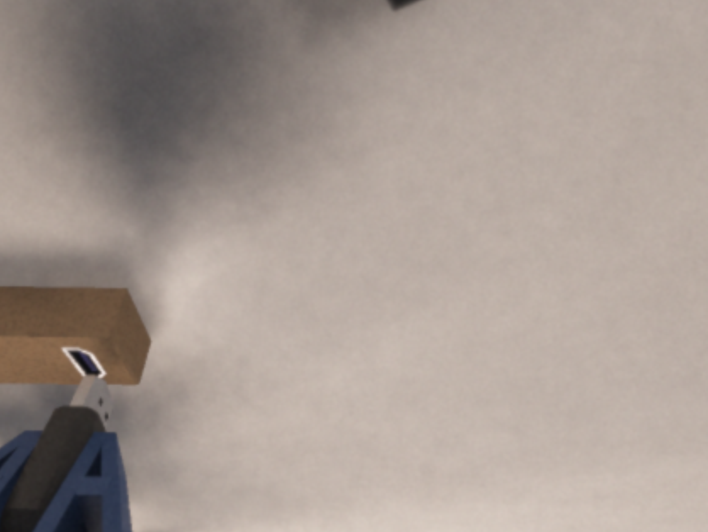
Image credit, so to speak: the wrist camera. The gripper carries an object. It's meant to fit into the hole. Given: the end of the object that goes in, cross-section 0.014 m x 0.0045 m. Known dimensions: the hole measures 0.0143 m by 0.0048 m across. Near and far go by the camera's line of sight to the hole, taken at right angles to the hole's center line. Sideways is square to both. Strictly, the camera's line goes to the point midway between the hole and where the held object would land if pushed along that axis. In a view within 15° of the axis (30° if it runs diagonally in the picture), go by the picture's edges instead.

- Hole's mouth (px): [86, 363]
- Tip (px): [101, 392]
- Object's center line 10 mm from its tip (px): [83, 433]
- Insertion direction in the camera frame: [0.01, -0.70, 0.71]
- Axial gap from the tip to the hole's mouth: 0.0060 m
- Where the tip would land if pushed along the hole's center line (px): [109, 368]
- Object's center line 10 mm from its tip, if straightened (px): [85, 437]
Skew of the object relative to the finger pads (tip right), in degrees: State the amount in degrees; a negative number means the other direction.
0
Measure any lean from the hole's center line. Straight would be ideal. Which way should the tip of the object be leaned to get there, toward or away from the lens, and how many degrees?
Toward the lens, 9°
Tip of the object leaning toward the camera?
No
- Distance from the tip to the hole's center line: 0.0055 m
